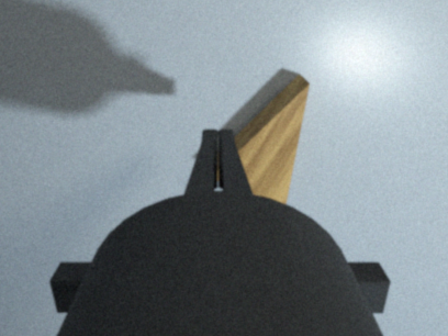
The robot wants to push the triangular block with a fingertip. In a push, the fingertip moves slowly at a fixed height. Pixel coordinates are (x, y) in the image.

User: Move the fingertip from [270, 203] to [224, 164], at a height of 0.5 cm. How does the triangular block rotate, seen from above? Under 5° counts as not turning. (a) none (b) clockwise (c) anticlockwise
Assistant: b
